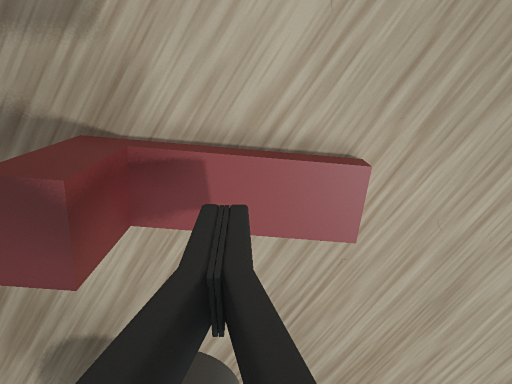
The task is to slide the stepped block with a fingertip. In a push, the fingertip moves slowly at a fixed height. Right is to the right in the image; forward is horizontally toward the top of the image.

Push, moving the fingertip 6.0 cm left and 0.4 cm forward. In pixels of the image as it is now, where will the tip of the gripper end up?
[44, 222]

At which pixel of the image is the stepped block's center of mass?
[165, 195]

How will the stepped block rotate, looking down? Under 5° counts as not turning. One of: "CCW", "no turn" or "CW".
no turn

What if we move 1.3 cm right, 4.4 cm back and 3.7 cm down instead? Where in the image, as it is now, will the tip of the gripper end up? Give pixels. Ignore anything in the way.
[262, 280]

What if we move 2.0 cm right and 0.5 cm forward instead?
[287, 219]

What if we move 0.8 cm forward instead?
[225, 210]
